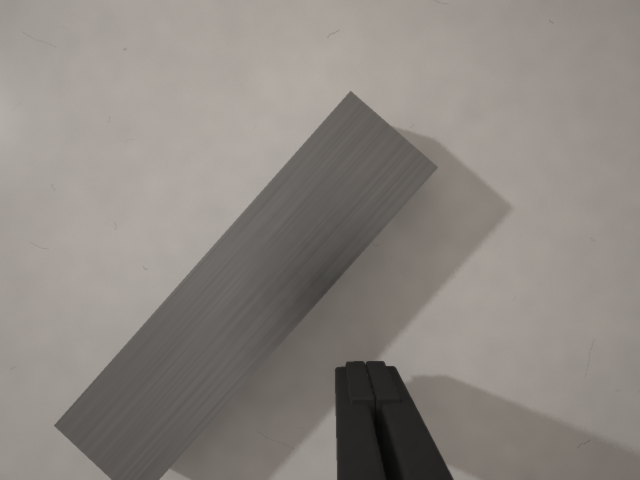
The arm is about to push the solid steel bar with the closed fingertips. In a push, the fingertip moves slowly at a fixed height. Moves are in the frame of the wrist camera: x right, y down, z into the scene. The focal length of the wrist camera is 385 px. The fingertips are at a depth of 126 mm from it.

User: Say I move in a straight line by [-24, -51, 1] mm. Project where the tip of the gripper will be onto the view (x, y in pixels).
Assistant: [293, 247]

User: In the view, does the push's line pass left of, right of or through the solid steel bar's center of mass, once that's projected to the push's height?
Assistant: Right of it

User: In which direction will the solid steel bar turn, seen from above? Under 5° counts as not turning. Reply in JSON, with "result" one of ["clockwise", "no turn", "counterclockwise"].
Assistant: {"result": "counterclockwise"}

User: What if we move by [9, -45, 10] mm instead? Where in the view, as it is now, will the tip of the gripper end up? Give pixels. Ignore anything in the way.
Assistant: [388, 261]
